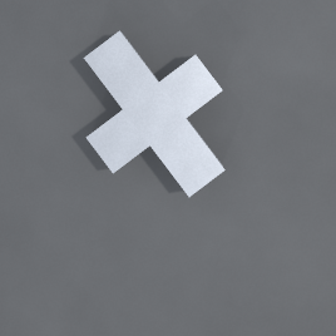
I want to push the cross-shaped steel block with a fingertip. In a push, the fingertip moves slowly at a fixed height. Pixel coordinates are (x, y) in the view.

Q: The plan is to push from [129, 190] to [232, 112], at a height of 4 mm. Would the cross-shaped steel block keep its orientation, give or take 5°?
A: No.
